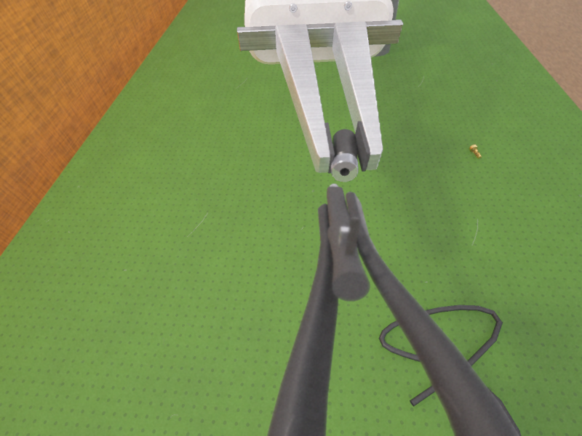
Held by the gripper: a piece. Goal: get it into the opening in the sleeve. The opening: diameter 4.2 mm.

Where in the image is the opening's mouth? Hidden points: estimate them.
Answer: (344, 172)
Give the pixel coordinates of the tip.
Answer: (333, 188)
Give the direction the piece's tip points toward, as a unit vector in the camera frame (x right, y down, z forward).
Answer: [0.06, -0.44, 0.89]
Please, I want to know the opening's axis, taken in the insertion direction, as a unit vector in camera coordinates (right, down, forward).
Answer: [0.11, -0.70, 0.70]
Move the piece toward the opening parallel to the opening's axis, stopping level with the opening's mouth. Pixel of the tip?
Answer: (334, 166)
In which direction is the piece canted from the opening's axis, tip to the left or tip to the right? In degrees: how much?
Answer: Left, 5°
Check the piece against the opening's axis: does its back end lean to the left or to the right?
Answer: Right
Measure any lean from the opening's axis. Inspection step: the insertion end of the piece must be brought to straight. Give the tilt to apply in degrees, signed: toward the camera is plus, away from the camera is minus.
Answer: 18°
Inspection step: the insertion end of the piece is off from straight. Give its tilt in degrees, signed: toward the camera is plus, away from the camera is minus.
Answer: -18°
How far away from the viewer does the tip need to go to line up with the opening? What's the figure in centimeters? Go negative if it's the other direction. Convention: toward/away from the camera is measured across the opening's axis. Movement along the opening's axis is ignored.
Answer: 0.29
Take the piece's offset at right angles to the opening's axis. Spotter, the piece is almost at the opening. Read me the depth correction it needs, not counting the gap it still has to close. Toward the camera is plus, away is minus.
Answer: -2.9 mm
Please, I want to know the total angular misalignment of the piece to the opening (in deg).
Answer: 19°
